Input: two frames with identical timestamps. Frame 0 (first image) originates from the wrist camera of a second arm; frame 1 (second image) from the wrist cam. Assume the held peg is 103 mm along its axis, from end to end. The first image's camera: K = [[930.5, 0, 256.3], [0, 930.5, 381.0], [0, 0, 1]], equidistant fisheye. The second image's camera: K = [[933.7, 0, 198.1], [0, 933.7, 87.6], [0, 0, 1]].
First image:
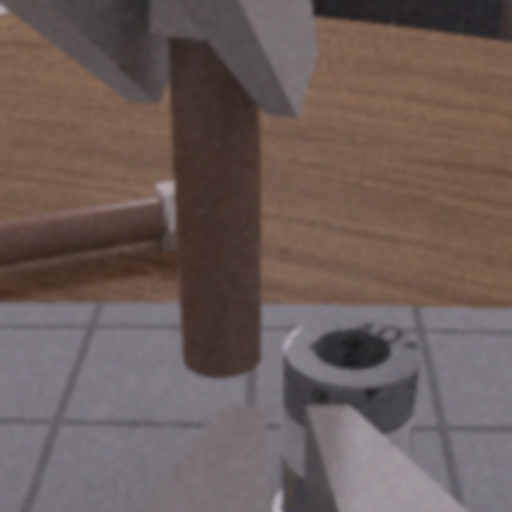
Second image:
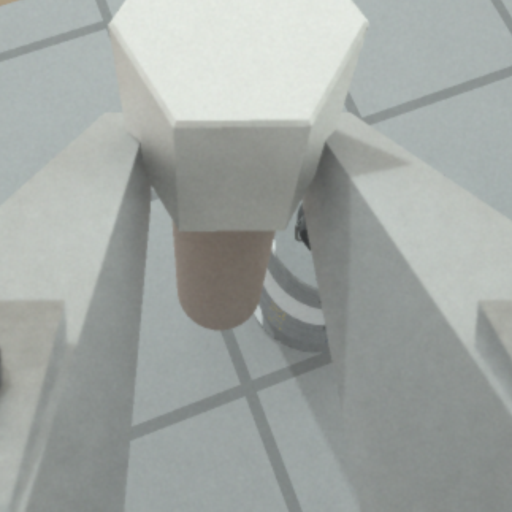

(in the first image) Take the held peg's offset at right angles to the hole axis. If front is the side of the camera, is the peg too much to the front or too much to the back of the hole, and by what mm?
Too much to the front, 4.3 mm.
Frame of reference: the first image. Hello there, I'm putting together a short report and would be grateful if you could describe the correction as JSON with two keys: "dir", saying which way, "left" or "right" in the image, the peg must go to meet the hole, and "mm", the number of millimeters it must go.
{"dir": "right", "mm": 27.9}
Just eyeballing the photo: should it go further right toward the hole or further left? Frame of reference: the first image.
It should go further right.
